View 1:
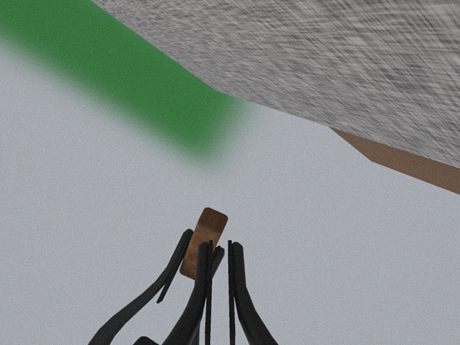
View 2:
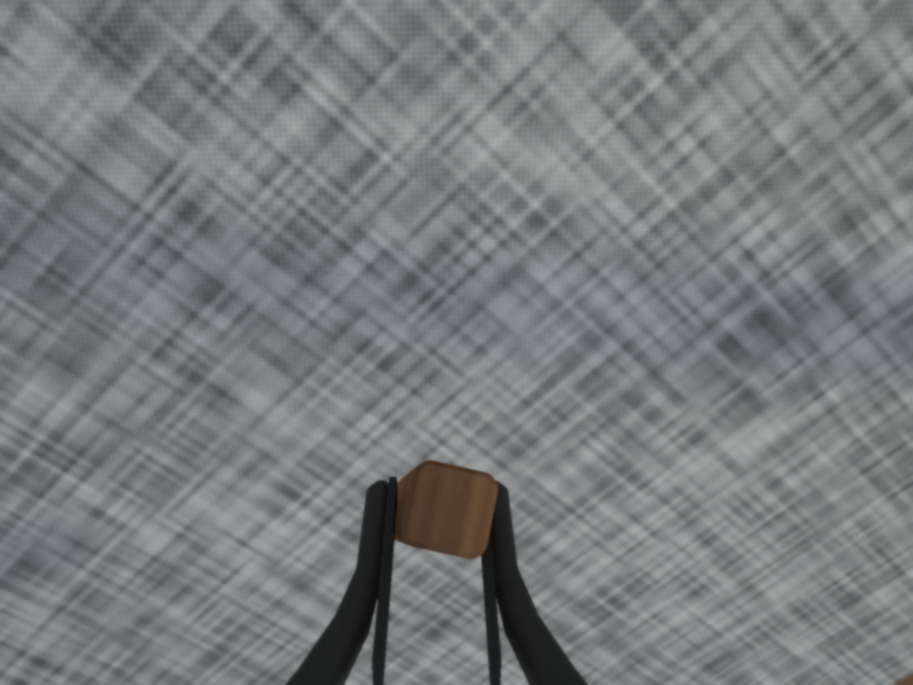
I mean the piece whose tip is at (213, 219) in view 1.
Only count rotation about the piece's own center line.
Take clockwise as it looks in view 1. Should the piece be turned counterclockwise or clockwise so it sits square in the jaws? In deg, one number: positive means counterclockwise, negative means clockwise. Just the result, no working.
-12
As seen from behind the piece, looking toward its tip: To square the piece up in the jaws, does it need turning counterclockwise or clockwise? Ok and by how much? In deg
Counterclockwise, 12 degrees
